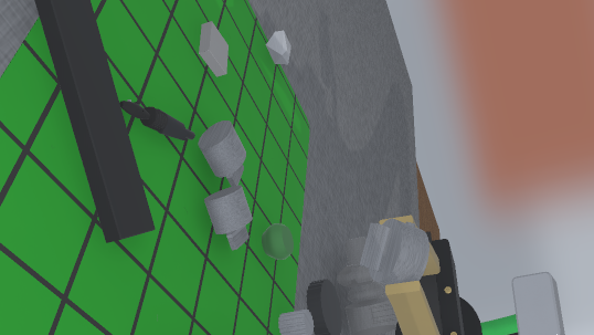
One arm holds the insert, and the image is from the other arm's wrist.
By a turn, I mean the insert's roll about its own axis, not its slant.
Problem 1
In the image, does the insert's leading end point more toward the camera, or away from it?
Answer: toward
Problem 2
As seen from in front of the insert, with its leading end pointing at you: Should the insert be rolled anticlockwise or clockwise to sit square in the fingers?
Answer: anticlockwise
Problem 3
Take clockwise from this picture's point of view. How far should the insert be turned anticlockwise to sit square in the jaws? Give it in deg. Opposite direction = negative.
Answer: 25.9
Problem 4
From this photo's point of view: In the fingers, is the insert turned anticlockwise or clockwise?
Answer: clockwise
